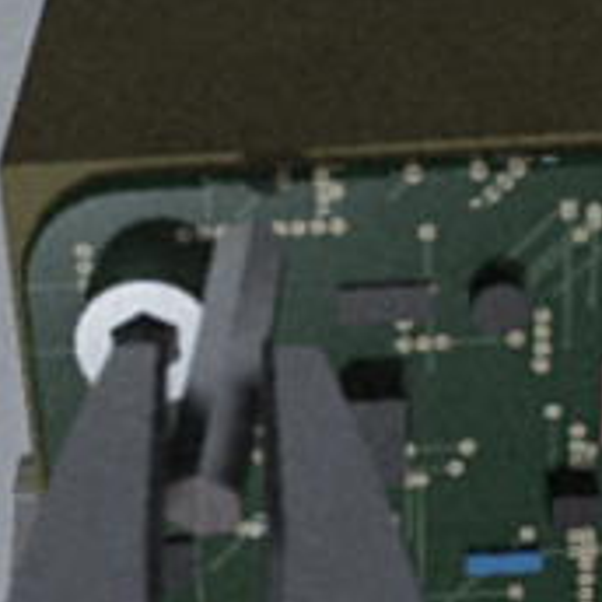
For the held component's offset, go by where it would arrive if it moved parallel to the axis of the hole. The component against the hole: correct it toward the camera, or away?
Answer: away
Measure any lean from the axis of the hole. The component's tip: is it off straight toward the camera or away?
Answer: Toward, by 8°.
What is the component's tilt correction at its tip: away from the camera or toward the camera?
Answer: The tip needs 8° away from the camera.
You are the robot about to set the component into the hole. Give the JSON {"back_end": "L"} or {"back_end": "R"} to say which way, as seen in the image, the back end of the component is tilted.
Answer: {"back_end": "L"}
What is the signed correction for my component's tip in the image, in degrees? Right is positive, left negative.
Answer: -7°
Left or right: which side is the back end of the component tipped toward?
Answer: Left
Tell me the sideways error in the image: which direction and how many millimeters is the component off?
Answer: Right, 10.2 mm
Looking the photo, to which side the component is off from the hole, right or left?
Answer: Right
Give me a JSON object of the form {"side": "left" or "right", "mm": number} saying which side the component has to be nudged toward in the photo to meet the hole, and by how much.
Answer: {"side": "left", "mm": 10.2}
